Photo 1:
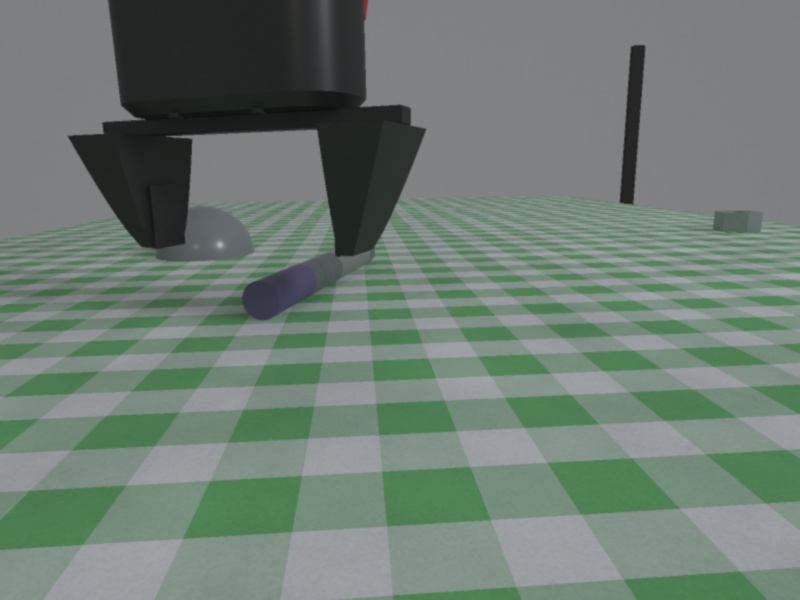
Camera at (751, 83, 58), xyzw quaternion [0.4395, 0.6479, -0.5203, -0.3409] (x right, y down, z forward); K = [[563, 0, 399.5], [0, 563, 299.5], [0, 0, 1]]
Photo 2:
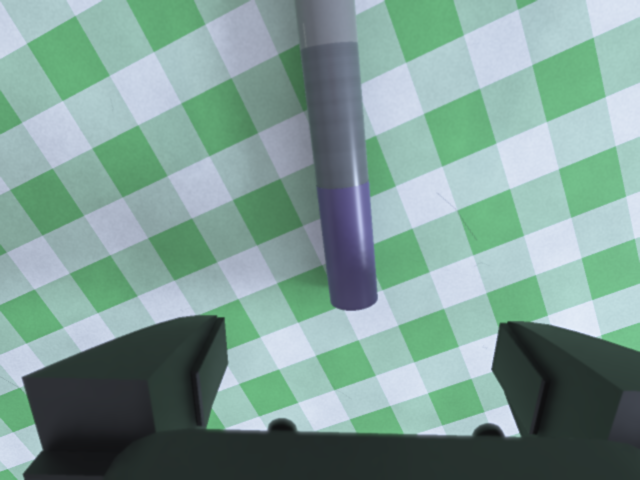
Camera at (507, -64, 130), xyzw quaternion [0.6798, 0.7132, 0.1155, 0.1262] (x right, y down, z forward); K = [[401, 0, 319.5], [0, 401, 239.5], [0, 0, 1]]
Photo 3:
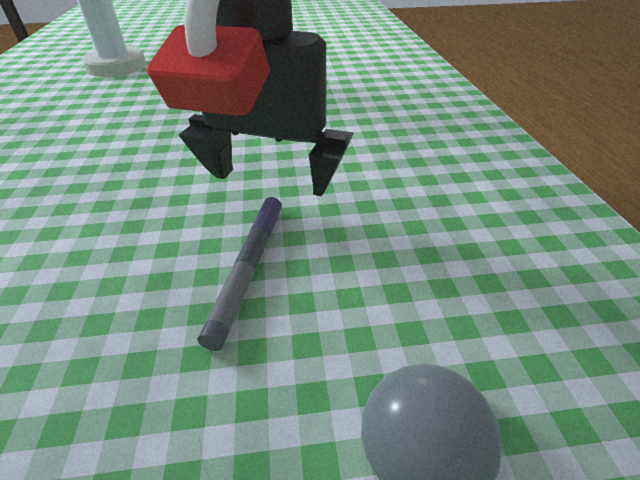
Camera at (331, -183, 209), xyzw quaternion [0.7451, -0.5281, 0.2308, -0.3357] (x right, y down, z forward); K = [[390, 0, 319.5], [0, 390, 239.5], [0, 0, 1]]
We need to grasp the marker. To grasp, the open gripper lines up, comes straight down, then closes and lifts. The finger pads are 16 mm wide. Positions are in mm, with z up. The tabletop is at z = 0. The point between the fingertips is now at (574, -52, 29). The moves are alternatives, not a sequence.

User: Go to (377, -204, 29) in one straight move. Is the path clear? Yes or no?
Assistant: No

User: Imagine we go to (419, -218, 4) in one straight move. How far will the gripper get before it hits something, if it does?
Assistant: About 160 mm

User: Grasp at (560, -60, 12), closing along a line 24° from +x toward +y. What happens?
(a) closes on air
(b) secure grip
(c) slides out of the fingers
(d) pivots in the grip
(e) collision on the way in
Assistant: c

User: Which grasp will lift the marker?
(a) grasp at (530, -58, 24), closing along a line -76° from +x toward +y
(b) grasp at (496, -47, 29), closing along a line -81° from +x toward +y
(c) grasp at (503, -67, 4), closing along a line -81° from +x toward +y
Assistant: (c)

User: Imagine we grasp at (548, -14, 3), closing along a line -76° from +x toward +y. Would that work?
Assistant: No

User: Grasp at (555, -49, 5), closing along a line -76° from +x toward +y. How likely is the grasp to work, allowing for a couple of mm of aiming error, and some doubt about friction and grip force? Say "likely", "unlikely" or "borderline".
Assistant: likely

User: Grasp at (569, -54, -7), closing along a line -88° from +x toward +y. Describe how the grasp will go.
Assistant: A finger hits the table on the way in.

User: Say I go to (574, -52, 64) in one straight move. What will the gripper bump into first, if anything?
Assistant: Nothing
